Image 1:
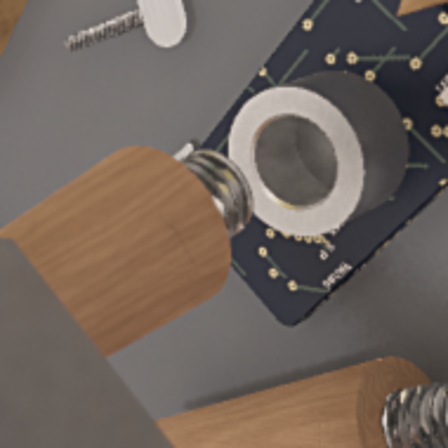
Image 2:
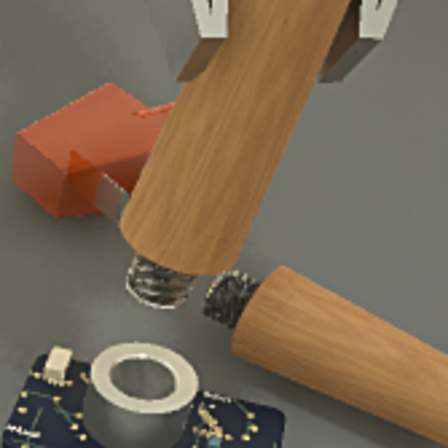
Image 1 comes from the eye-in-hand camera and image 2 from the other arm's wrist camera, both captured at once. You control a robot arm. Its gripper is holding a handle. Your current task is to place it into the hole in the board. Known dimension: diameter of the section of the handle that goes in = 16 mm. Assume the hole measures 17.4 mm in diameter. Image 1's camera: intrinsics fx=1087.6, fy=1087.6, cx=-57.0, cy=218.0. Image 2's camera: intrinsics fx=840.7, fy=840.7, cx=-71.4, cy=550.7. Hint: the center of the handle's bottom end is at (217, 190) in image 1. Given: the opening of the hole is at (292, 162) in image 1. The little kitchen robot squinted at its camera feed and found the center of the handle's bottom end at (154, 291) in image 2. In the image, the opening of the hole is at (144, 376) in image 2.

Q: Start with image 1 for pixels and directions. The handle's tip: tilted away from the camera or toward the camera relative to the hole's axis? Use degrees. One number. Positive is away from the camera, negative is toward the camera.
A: -7
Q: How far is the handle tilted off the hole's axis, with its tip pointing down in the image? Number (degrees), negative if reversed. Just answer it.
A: -7
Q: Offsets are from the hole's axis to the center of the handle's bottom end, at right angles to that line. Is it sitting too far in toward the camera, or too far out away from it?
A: Too far in toward the camera
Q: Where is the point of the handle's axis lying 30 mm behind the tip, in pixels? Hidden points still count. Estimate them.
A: (94, 267)
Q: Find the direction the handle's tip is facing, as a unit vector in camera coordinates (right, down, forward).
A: [0.77, -0.41, 0.49]
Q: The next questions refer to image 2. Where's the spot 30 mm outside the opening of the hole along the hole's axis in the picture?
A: (170, 280)
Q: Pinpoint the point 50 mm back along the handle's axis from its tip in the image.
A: (250, 79)
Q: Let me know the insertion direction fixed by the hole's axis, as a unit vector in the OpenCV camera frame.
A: [-0.01, 0.61, 0.79]
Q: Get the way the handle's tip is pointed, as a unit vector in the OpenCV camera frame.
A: [-0.17, 0.60, 0.78]
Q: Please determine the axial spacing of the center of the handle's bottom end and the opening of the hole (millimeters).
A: 25.7 mm
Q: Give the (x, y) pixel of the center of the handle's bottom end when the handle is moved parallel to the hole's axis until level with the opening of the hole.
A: (133, 373)
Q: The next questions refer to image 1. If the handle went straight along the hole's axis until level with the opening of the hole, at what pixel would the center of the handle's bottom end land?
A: (303, 153)
